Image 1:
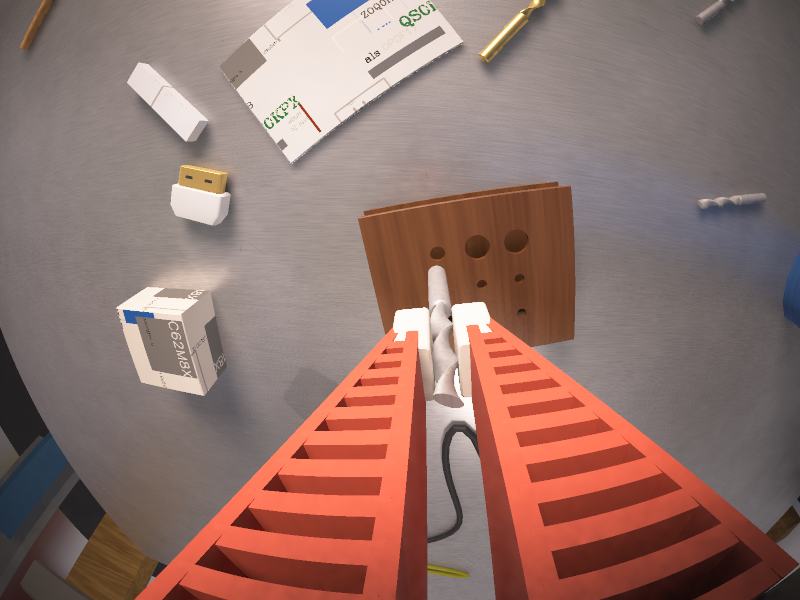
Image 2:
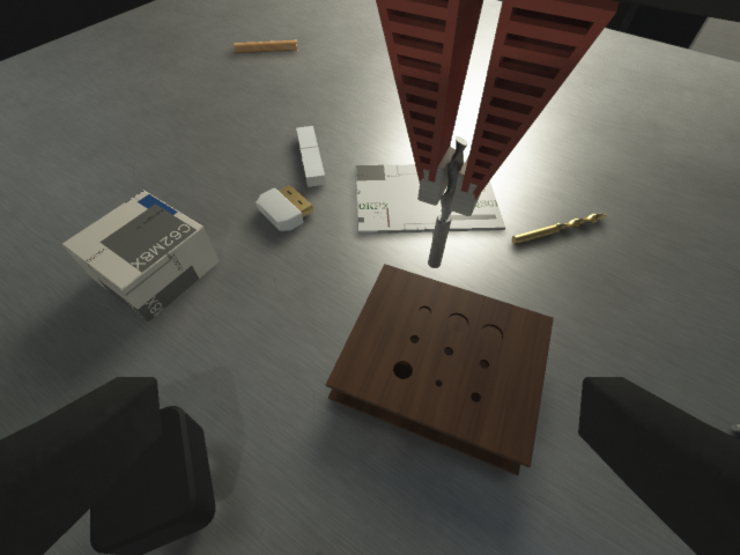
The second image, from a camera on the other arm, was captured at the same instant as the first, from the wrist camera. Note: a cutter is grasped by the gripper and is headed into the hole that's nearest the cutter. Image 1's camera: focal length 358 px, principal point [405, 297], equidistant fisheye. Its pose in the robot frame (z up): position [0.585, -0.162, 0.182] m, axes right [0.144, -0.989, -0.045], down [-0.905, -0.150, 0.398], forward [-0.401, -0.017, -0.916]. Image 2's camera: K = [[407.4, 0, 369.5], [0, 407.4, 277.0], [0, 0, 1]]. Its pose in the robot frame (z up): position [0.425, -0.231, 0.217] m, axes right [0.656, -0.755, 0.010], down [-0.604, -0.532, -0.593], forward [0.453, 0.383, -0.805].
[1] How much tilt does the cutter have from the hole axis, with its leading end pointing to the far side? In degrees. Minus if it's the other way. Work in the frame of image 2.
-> 0
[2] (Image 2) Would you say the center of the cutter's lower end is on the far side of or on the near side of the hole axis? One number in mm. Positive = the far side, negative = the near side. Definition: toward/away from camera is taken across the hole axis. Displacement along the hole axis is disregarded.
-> +4.1
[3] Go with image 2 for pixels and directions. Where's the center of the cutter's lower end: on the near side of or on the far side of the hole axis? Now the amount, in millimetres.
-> far side, 4.1 mm
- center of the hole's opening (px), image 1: [437, 253]
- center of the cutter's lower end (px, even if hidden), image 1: [436, 273]
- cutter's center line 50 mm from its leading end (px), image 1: [443, 343]
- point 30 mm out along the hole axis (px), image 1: [440, 275]
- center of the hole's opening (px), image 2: [425, 311]
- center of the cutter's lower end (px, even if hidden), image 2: [434, 264]
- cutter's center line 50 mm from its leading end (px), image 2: [451, 186]
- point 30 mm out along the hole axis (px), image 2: [432, 280]
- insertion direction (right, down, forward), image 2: [-0.01, 0.59, 0.81]
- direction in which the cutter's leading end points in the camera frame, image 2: [-0.01, 0.59, 0.81]
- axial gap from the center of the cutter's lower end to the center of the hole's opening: 37.9 mm
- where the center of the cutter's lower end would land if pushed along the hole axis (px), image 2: [425, 305]
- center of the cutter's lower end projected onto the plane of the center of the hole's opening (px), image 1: [433, 246]
